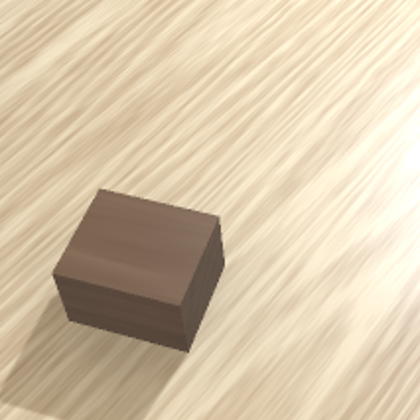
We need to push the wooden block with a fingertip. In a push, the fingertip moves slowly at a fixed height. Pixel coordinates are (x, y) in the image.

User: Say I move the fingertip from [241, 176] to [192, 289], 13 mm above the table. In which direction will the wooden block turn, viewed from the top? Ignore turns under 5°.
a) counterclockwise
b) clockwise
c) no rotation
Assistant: b
